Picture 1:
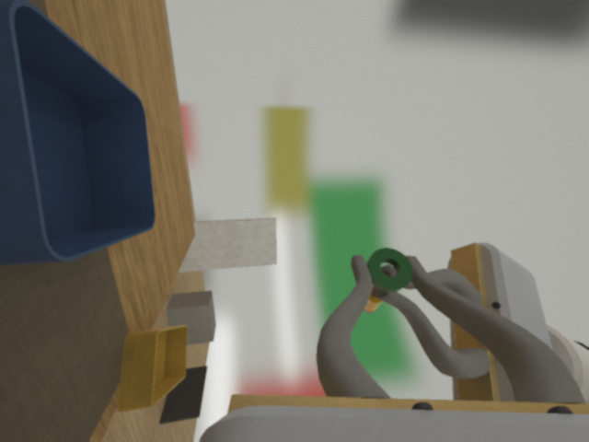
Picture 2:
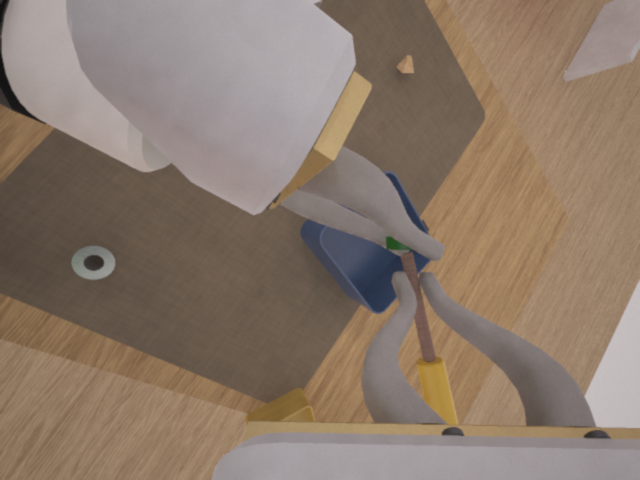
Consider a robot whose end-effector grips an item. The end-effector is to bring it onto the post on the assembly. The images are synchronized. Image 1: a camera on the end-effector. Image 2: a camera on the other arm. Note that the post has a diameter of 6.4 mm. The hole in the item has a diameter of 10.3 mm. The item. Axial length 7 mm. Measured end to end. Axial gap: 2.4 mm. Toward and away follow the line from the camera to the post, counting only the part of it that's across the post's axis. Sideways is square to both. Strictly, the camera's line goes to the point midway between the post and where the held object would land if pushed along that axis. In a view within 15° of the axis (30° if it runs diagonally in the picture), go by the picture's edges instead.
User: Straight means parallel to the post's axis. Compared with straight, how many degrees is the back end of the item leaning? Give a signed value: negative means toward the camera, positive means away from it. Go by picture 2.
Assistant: -7°
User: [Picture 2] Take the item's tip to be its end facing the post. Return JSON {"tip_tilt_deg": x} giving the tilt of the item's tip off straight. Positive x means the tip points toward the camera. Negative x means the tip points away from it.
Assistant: {"tip_tilt_deg": -7}
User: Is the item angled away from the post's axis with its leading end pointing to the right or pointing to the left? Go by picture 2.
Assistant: Left
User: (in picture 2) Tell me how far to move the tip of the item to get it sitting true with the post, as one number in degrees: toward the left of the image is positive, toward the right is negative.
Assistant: -9°
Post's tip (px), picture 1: [385, 275]
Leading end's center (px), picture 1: [386, 271]
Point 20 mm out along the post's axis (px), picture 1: [390, 265]
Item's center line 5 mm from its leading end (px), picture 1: [389, 268]
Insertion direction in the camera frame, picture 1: [0.19, 0.44, 0.88]
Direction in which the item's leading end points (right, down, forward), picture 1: [0.01, 0.51, 0.86]
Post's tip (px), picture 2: [406, 252]
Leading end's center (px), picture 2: [408, 248]
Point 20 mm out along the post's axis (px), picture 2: [398, 216]
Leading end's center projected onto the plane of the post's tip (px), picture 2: [409, 252]
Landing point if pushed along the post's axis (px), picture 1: [385, 272]
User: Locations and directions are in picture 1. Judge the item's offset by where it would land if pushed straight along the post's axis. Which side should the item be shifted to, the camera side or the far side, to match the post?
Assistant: The camera side, 1.4 mm.
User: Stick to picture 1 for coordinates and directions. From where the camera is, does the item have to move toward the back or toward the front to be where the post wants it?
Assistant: front
